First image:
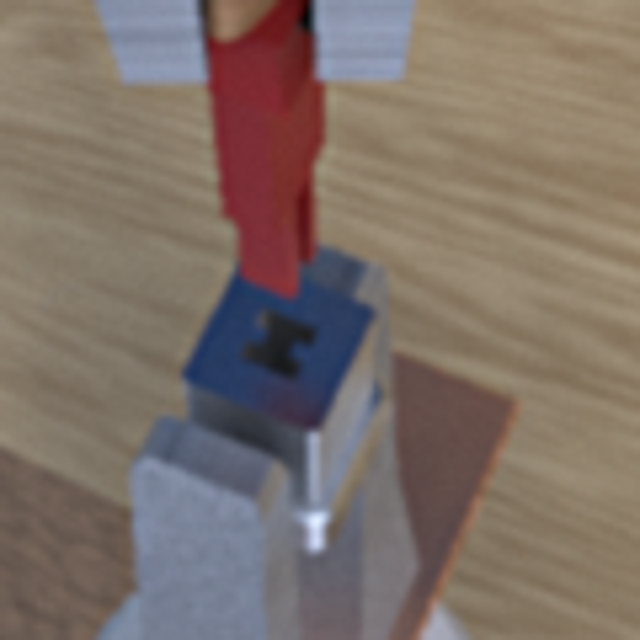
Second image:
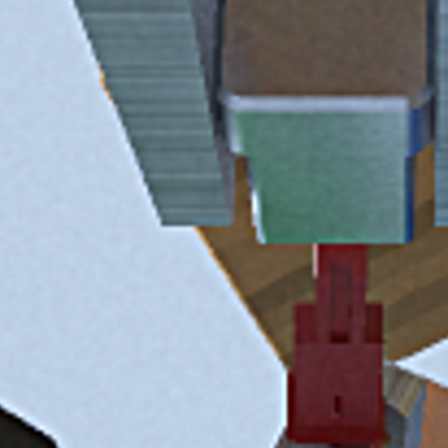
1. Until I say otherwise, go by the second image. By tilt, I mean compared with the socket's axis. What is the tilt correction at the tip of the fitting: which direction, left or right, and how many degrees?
Left, 3°
